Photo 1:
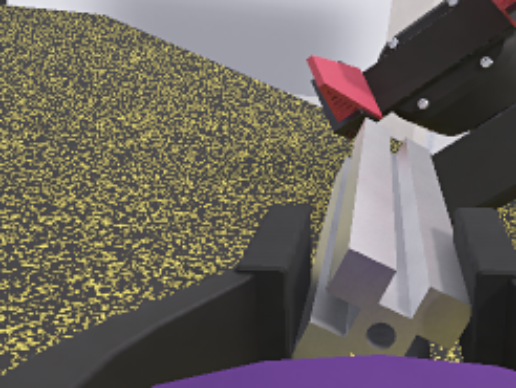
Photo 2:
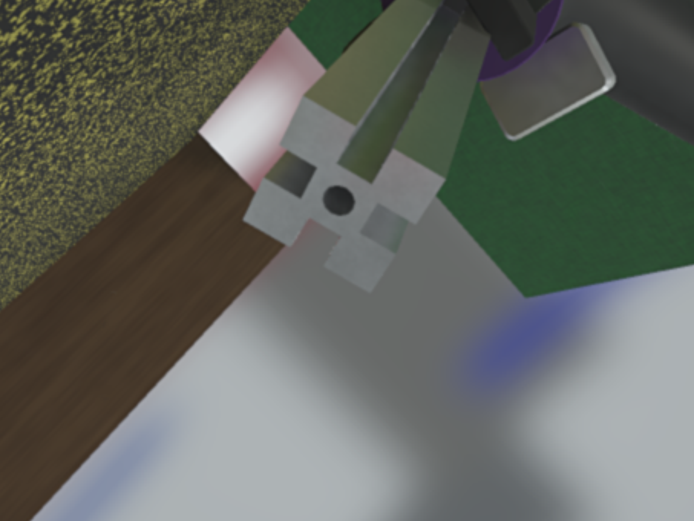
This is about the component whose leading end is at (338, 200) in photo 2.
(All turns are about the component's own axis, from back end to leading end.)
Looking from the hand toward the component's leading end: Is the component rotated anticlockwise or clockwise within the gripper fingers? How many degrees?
26° clockwise
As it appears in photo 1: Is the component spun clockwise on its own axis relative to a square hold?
Yes
